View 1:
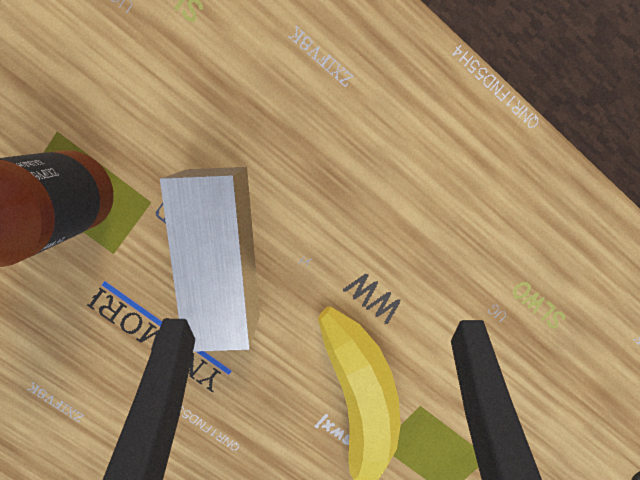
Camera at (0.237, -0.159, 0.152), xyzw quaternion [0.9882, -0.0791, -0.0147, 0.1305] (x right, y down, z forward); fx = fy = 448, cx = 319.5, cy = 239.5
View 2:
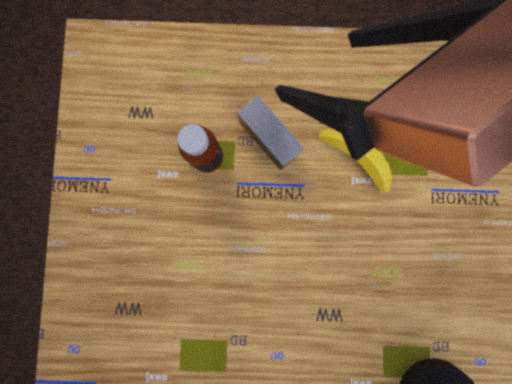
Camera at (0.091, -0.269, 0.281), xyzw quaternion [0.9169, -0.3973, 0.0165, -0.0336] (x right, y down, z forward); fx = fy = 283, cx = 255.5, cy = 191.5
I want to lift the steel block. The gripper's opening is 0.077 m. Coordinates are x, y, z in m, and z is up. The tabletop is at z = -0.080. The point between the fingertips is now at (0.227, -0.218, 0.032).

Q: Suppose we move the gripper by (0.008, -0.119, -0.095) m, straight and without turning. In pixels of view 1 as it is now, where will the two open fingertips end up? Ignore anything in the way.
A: (302, 442) and (438, 443)

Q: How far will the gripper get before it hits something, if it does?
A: All the way

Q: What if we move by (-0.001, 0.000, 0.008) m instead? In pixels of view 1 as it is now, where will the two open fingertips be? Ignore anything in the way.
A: (179, 344) and (460, 346)

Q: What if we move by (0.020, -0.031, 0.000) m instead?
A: (277, 410) and (528, 412)

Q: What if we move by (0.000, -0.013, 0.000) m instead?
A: (201, 368) and (458, 370)

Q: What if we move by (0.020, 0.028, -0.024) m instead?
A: (253, 211) and (489, 212)

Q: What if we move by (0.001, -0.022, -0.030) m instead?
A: (230, 347) and (439, 348)

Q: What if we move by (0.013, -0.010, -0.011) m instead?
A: (248, 338) and (489, 340)

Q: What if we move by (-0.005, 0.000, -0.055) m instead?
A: (218, 271) and (405, 272)
